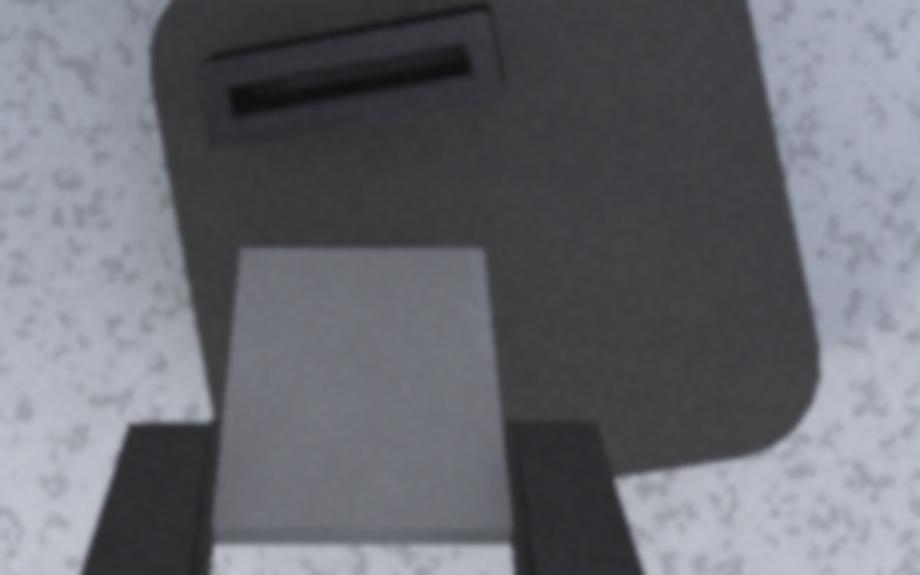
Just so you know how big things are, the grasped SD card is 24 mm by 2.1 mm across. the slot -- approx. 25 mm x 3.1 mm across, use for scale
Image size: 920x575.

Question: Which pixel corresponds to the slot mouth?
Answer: (347, 82)

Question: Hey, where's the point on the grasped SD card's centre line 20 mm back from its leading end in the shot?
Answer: (362, 416)

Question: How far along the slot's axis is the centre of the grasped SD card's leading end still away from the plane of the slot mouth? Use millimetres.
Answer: Can't tell exactly from nearly end-on: roughly 0 to 11 mm. A side view would settle it.

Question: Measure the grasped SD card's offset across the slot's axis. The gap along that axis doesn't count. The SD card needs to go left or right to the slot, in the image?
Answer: Left

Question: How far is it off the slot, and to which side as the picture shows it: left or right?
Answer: 1.7 mm to the right

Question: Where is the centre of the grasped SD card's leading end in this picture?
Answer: (362, 254)

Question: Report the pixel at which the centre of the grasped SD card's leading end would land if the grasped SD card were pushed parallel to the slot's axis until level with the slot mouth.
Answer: (365, 247)

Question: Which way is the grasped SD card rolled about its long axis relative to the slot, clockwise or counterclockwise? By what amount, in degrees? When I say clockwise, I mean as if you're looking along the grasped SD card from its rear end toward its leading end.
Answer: 12° clockwise

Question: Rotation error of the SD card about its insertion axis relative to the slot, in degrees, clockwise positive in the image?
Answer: +12

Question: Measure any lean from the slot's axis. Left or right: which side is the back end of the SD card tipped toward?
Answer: Right

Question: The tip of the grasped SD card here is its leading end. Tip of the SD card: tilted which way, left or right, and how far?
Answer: 5° to the left

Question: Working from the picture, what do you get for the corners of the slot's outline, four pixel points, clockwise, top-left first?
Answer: (226, 88), (465, 45), (471, 75), (232, 118)

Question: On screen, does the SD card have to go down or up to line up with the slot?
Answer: Up

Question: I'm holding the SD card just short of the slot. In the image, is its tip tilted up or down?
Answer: Up
